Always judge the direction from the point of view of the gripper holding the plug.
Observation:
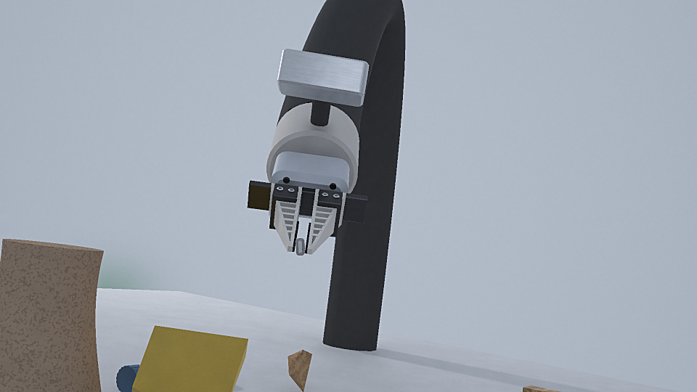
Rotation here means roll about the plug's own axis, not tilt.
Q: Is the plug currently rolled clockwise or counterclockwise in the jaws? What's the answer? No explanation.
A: Clockwise
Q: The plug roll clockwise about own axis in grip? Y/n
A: Yes
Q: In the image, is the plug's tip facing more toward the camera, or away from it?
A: Toward
